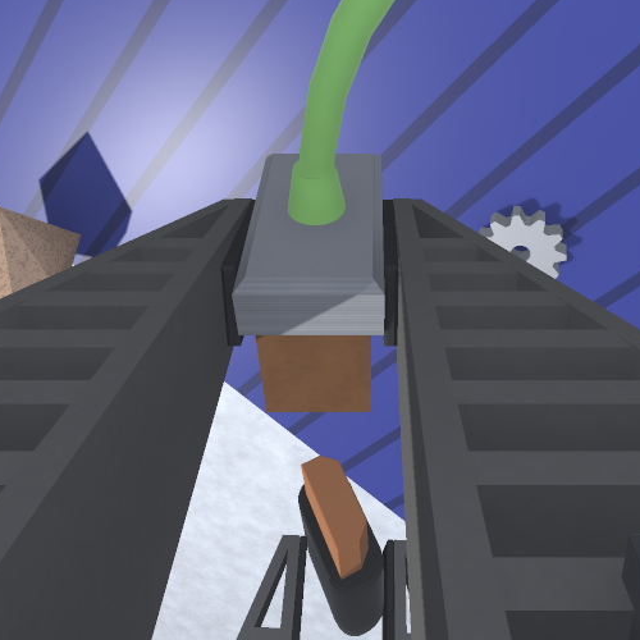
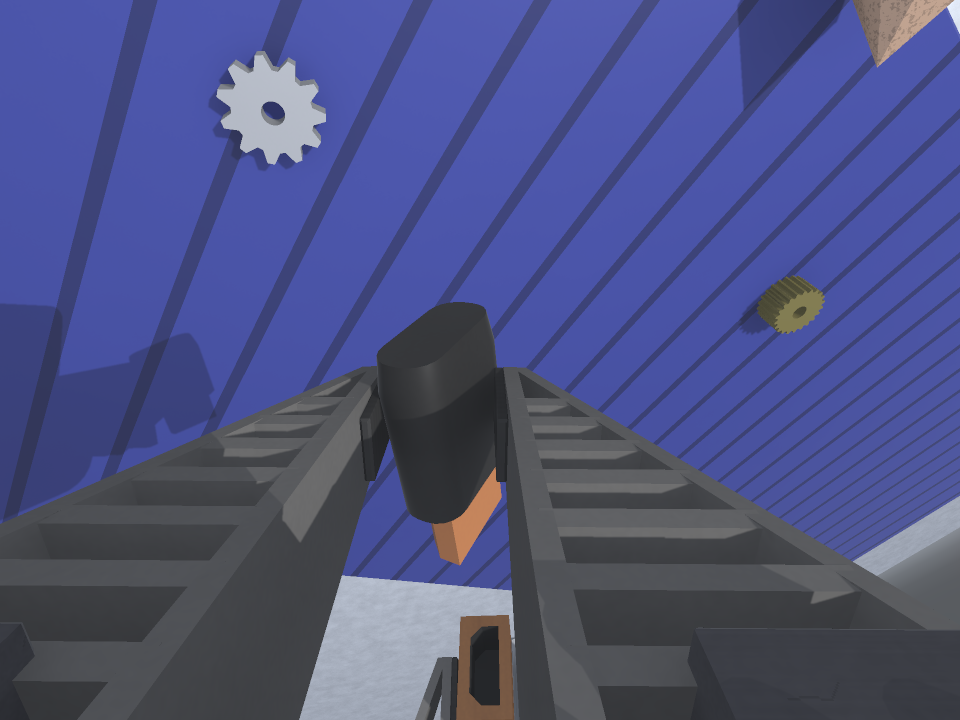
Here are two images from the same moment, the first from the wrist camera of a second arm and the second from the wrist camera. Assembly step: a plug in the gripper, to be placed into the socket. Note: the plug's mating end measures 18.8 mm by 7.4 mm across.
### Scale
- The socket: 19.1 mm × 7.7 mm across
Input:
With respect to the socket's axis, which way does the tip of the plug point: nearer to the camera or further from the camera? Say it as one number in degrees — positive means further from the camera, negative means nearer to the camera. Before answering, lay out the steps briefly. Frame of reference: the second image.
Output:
If it were straight, the plug would be seen about 37° from end-on
It's seen about 42° from end-on
Its back end leans 42 - 37 = 5° further from the camera, so its tip points nearer to the camera
=> -5

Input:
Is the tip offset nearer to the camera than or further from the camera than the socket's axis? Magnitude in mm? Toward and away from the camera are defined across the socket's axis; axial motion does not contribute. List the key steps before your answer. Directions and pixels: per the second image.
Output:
The second image: tip at (466, 524), socket at (484, 663)
The first image: tip at (335, 497), socket at (324, 338)
Let g be the gap along the axis, d the offset away from the second image's camera, and s the offset to the right in the second image
s ≈ 1.1 mm
In the second image it looks 25.1 mm out along the axis: 0.4 g + 0.92 d - 0.01 s = 25.1
In the first image it looks 30.7 mm out along the axis: 0.67 g - 0.72 d - 0.2 s = 30.7
Solving: g = 51.4 mm, d = 4.9 mm
=> further, 4.9 mm

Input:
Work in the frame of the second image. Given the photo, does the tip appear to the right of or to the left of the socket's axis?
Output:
right

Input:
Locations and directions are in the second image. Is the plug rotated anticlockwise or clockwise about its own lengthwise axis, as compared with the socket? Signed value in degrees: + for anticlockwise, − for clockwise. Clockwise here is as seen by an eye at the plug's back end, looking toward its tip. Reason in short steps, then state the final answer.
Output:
Across its tip, its midline runs from (451, 519) to (482, 530)
Matched to the socket, that would run from (449, 525) to (484, 523)
So it's rolled about 26° clockwise
=> -26

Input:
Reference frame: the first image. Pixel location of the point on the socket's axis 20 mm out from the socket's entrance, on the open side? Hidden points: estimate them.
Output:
(329, 422)

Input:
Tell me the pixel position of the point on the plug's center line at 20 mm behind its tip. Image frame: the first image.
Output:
(340, 538)

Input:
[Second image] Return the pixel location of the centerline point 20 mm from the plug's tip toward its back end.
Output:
(454, 451)

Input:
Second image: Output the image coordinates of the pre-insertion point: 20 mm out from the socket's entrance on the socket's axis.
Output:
(478, 625)

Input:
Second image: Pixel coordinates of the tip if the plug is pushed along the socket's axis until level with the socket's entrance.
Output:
(485, 643)

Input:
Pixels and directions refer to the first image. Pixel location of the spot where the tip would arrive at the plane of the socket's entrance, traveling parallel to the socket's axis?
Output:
(324, 313)

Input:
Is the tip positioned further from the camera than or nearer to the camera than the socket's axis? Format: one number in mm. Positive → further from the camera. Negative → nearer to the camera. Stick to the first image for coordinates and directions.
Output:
5.1

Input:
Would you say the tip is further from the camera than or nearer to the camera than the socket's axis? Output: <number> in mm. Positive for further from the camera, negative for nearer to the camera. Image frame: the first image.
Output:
5.1
